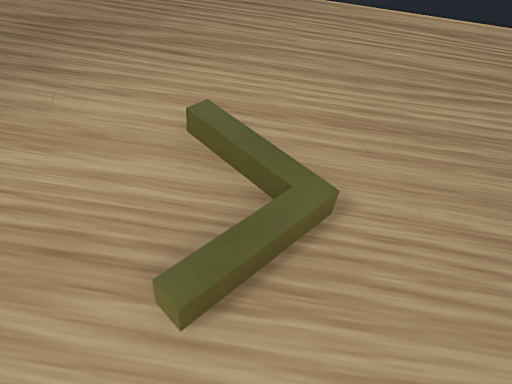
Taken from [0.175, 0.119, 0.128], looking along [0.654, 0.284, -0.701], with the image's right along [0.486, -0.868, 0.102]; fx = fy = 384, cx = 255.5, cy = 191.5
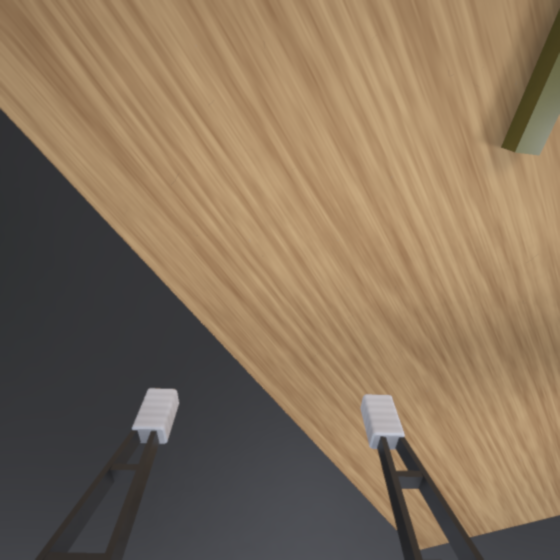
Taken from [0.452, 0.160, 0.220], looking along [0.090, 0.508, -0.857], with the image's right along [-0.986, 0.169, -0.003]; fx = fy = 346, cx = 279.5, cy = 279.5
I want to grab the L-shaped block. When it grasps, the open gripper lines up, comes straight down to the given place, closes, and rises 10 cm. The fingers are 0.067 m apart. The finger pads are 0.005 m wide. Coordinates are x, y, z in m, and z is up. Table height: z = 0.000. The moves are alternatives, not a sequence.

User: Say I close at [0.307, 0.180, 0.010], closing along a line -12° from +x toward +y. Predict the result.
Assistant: It's held firmly, and lifts cleanly.

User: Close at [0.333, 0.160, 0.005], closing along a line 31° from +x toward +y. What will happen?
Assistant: A finger hits the L-shaped block on the way in.

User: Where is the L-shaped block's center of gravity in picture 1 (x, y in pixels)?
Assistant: [250, 193]

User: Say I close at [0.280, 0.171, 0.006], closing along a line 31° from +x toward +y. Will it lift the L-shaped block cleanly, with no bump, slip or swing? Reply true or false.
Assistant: false

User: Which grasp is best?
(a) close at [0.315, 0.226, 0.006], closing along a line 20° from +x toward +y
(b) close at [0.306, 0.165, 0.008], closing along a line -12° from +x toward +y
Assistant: (b)

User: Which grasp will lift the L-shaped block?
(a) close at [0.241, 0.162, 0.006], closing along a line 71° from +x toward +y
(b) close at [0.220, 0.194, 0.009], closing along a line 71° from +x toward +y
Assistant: (a)

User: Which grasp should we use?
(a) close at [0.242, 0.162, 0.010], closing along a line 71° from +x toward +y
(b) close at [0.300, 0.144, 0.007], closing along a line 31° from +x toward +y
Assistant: (a)

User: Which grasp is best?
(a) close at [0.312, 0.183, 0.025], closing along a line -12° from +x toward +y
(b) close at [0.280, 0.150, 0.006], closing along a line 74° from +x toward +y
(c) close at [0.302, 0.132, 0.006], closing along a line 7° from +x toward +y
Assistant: (b)

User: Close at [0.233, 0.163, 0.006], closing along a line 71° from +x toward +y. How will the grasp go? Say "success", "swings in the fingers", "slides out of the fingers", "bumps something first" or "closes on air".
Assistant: success
